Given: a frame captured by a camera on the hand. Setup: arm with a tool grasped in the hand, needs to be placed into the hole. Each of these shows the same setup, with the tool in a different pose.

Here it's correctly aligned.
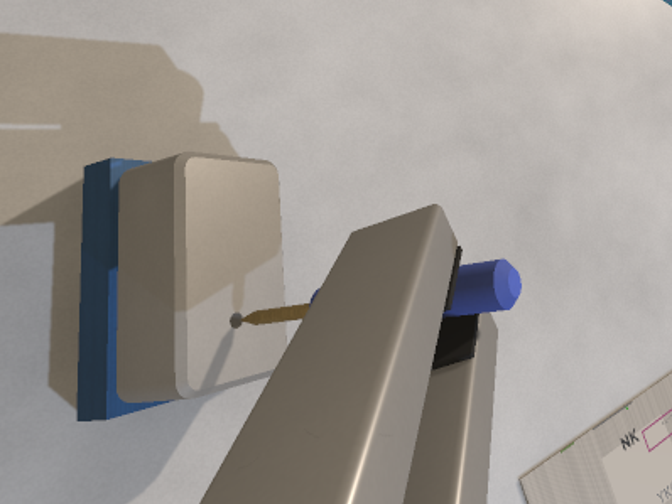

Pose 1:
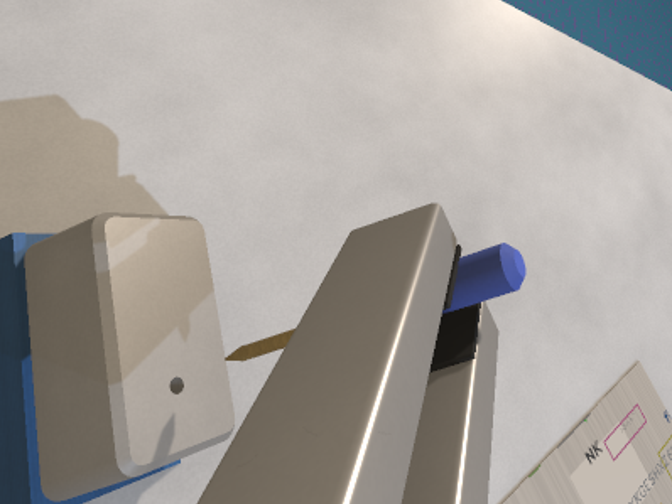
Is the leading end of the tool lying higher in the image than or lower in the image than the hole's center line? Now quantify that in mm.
1.8 mm higher
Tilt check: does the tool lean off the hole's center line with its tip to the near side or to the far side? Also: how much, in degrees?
1° to the far side
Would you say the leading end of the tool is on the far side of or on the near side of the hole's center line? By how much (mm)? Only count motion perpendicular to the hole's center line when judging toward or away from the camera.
3.1 mm to the far side
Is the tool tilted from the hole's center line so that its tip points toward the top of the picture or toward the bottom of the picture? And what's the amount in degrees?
2° up
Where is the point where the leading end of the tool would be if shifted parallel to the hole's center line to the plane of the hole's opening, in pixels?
(186,373)

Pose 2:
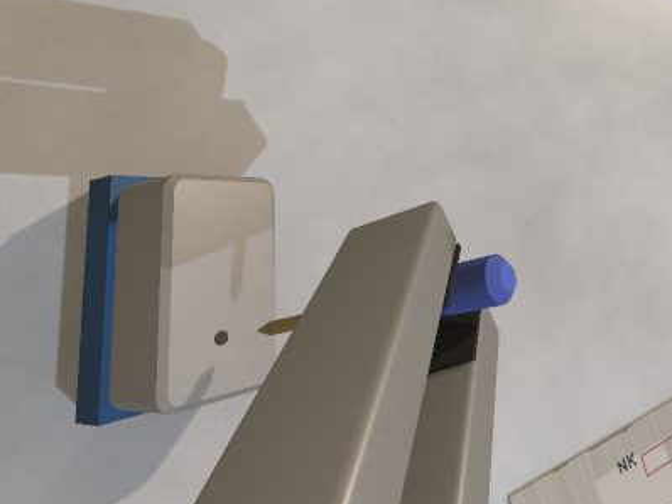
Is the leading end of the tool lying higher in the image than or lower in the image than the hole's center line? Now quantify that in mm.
1.5 mm higher
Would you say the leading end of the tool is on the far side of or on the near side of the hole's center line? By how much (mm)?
2.4 mm to the far side
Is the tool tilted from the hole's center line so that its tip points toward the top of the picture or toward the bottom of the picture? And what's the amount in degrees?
7° down
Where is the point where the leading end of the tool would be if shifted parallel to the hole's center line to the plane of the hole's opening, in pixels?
(231,331)

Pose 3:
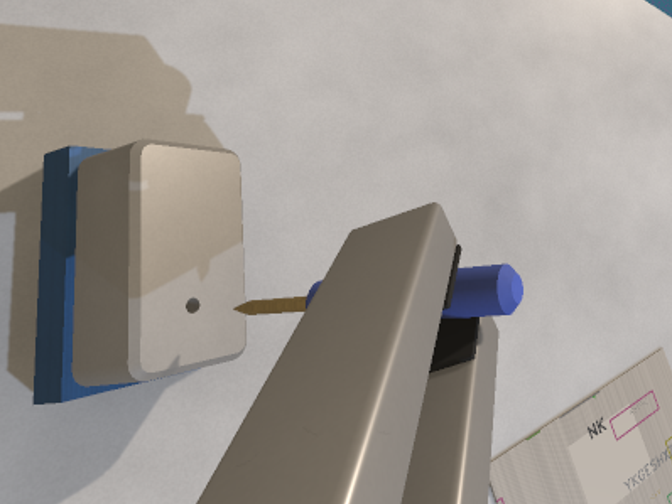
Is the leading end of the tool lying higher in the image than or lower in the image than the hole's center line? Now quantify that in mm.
2.2 mm lower
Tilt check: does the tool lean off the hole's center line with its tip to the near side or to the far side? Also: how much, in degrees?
2° to the near side
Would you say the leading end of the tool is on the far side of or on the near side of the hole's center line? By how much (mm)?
1.4 mm to the far side
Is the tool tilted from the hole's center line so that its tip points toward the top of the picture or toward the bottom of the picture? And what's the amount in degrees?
3° up
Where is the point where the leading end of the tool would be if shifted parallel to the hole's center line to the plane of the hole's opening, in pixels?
(198,314)
